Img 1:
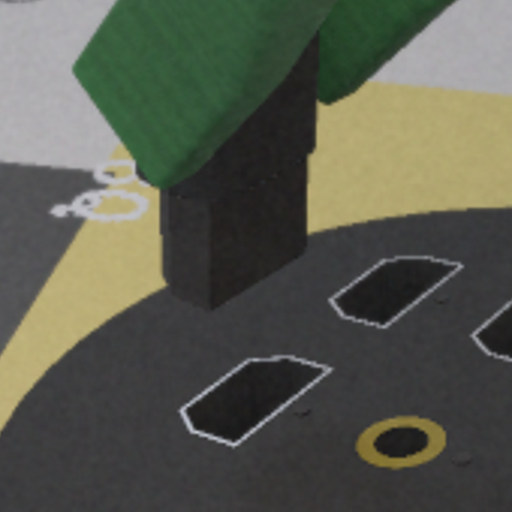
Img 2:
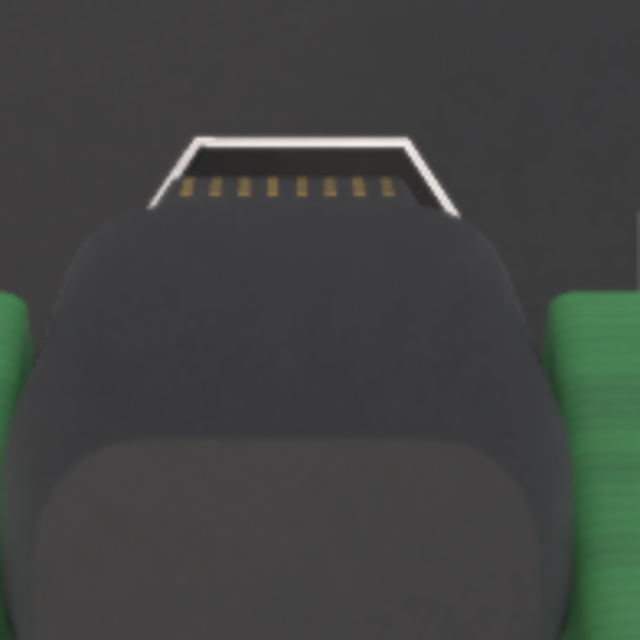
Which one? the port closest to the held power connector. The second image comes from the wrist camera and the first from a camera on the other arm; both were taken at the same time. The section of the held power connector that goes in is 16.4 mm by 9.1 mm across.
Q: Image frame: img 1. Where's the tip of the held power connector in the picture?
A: (227, 270)
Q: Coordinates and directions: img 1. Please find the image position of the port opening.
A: (249, 395)
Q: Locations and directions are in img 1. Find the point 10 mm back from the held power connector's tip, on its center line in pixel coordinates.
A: (227, 188)
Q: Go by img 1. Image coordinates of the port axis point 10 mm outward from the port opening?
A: (236, 319)
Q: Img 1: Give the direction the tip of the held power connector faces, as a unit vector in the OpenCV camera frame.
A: [-0.07, 0.86, 0.51]
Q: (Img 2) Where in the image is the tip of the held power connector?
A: (287, 267)
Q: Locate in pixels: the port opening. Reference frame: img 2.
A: (301, 233)
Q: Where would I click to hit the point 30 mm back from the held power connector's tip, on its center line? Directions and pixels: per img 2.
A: (287, 487)
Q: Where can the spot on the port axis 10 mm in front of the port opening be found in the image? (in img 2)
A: (293, 253)
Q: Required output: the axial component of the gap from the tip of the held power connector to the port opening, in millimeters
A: 16.2 mm
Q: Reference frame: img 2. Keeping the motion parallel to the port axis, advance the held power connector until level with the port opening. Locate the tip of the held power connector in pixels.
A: (300, 232)
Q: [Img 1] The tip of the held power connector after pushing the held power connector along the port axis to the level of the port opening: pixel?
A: (249, 395)
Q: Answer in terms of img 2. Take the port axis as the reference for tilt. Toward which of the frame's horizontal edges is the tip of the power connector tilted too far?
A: Toward the top edge
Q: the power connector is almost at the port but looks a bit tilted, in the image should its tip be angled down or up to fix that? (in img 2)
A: its tip should be angled down.
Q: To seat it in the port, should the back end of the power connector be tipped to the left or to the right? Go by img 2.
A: left
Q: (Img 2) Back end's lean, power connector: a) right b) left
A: a
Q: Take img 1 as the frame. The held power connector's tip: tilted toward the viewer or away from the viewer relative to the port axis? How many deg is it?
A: away, 4°
